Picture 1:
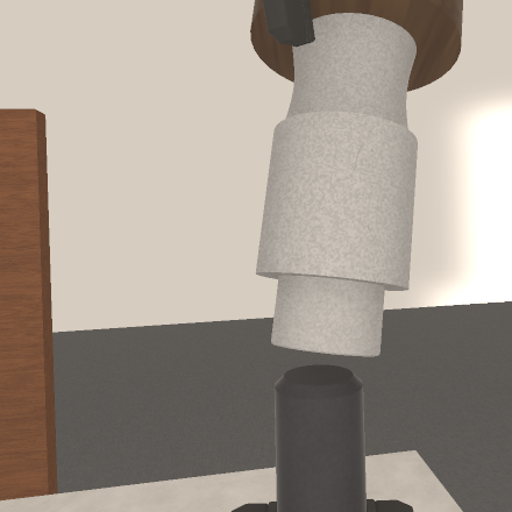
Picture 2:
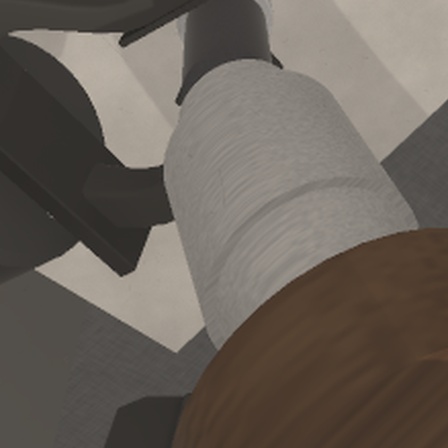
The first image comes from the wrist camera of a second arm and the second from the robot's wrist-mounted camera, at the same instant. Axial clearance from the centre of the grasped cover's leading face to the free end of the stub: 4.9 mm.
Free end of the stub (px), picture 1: [318, 374]
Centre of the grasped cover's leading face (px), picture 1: [325, 349]
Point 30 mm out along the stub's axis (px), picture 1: [314, 230]
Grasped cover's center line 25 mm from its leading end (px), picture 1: [336, 232]
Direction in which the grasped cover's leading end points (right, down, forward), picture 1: [-0.10, 0.97, -0.21]
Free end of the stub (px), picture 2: [229, 97]
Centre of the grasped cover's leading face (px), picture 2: [238, 112]
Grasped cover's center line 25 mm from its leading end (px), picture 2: [275, 189]
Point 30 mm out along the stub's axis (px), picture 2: [233, 192]
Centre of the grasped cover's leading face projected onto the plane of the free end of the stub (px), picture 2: [238, 99]
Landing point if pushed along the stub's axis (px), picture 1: [325, 372]

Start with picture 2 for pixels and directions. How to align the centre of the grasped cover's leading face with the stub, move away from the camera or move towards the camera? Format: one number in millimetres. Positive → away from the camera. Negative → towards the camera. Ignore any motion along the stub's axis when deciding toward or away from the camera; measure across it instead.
-1

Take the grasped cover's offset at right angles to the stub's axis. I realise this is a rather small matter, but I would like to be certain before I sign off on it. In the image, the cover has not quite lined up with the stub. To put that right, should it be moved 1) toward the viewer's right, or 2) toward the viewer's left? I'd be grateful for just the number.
2

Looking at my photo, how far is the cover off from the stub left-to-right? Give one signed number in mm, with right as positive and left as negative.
+2 mm

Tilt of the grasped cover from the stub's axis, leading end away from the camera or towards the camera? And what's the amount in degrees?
0.6° towards

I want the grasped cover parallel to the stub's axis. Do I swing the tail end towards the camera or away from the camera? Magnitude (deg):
0.6° towards

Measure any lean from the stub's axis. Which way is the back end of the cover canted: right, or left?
It's canted right.

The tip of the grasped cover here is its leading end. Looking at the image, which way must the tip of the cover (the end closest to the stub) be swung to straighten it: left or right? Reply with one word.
right
